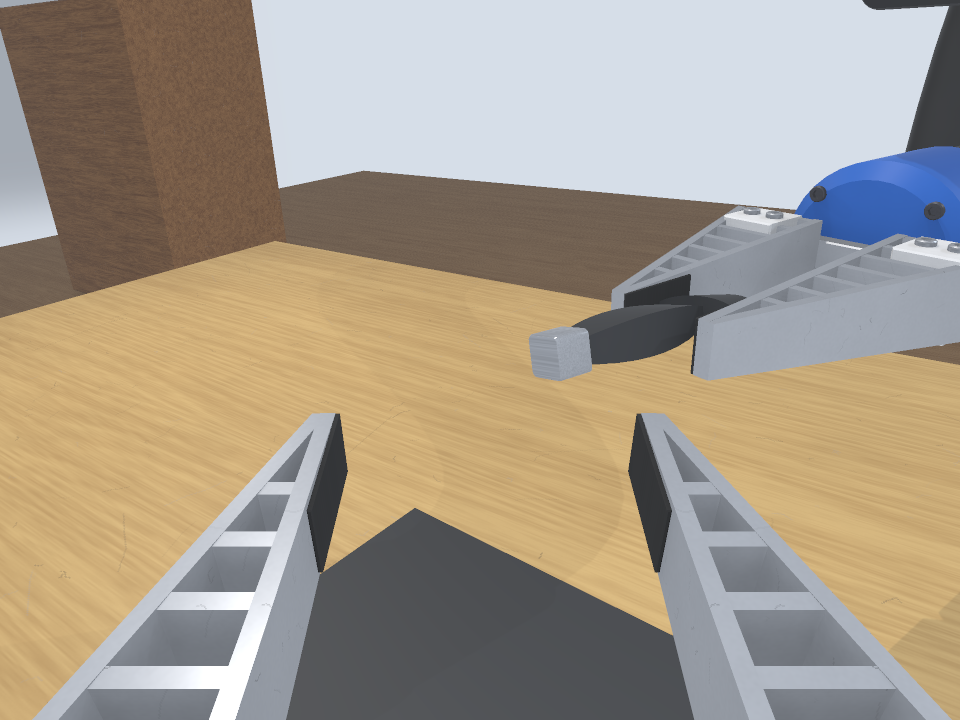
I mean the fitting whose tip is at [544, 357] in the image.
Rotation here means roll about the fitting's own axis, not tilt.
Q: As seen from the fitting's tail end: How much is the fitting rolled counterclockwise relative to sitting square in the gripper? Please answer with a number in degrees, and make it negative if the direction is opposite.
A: -14
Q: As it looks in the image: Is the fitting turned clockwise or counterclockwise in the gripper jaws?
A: Counterclockwise
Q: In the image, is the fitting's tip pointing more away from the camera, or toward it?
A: Toward
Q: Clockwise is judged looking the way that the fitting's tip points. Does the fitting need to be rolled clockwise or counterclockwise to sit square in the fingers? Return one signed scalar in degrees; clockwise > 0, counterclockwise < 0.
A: -14
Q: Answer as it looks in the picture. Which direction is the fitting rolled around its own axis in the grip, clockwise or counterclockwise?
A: Counterclockwise
